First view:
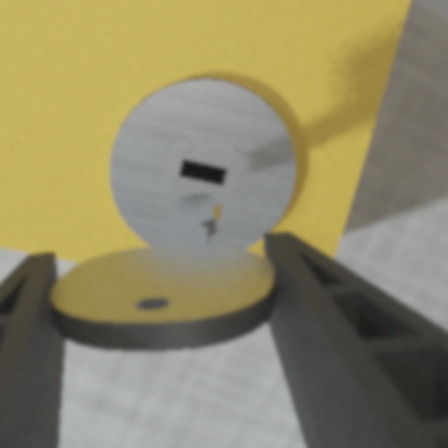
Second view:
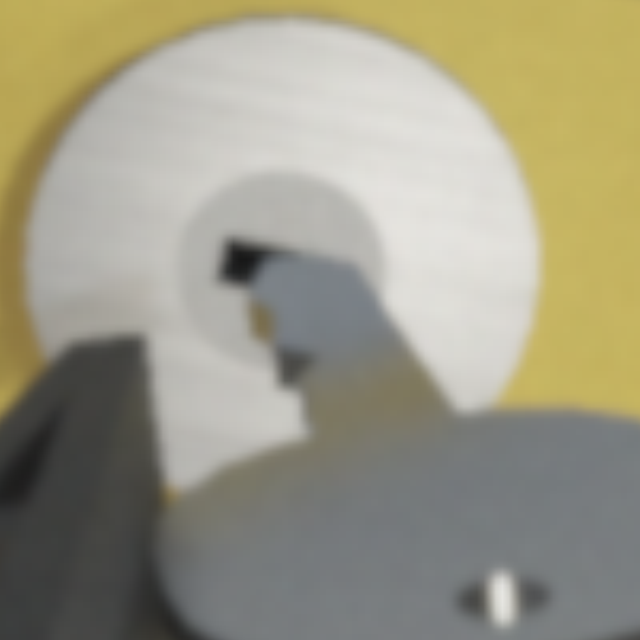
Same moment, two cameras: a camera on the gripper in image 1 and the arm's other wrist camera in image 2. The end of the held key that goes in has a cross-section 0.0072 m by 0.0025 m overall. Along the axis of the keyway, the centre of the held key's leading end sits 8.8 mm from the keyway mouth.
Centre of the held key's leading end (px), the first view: (204, 200)
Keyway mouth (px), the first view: (203, 172)
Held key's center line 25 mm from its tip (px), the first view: (183, 249)
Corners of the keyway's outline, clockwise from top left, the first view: (182, 158), (227, 168), (223, 186), (178, 176)
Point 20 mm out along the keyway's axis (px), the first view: (214, 205)
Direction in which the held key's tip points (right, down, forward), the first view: [0.08, -0.37, 0.93]
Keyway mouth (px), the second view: (281, 271)
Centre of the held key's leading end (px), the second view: (287, 276)
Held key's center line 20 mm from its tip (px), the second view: (357, 393)
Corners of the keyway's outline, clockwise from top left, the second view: (224, 235), (349, 260), (338, 308), (214, 283)
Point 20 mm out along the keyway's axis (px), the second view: (275, 382)
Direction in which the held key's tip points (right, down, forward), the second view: [-0.31, -0.37, 0.88]
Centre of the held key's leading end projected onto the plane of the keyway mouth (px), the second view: (289, 233)
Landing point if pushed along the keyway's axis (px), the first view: (199, 186)

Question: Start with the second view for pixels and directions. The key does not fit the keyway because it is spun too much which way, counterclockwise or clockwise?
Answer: counterclockwise

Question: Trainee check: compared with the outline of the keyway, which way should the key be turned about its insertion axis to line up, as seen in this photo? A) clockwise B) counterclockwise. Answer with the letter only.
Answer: A

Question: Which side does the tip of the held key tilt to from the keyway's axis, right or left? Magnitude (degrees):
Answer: 11 deg left

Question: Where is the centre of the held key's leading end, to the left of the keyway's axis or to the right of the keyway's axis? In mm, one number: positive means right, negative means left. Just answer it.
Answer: 0

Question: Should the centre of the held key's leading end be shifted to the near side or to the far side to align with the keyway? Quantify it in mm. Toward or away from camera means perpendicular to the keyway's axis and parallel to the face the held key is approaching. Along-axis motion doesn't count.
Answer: 3 mm to the far side

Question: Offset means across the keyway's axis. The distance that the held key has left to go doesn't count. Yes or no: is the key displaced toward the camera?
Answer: Yes
